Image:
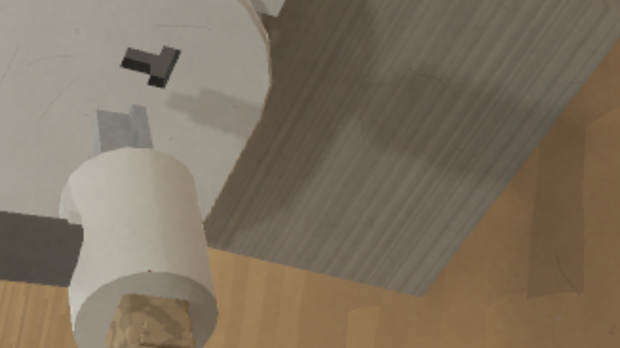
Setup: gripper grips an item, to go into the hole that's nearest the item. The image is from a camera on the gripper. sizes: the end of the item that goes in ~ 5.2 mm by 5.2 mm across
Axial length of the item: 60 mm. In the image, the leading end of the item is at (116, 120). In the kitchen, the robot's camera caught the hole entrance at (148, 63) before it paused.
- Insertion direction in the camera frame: [0.01, -0.62, 0.79]
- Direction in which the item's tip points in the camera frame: [-0.09, -0.60, 0.80]
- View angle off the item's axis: 39.5 deg
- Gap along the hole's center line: 7.7 mm
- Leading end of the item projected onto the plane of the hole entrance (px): (116, 76)

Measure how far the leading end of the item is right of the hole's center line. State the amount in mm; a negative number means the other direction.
-3.7

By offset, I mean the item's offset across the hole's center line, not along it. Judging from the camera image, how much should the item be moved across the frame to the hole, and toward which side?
3.7 mm toward the right

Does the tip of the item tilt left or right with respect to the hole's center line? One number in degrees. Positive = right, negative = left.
-5.5

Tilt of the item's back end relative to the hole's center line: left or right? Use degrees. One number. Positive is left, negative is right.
-5.5

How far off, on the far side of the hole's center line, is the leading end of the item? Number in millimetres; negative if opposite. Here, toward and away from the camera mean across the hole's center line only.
+1.9
